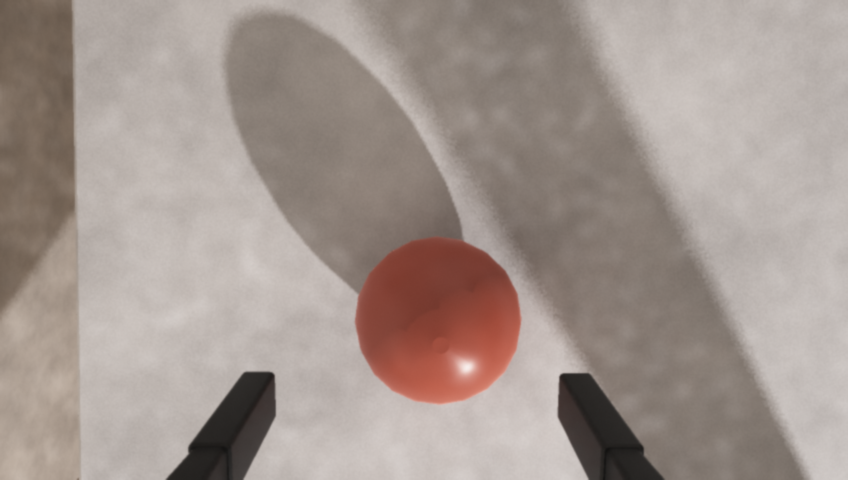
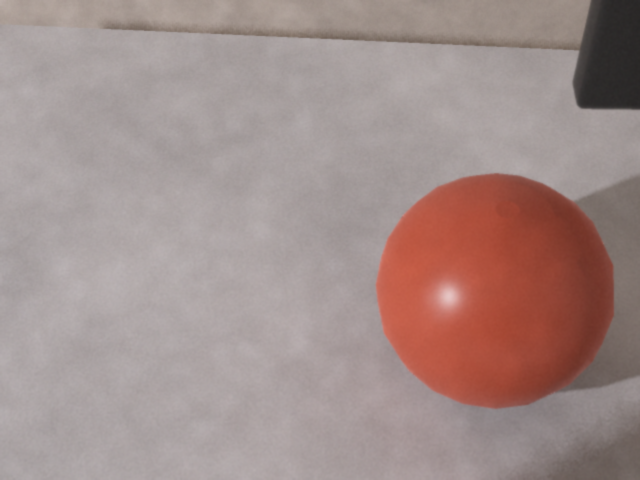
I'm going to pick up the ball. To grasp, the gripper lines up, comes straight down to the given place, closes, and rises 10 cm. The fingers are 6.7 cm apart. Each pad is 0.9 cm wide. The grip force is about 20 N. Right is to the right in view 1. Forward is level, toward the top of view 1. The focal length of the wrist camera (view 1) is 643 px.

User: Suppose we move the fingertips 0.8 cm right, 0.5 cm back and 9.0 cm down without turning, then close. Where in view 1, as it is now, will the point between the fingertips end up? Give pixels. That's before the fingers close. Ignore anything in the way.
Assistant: (438, 314)

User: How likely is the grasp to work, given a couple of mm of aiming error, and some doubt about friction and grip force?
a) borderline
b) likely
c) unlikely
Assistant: b
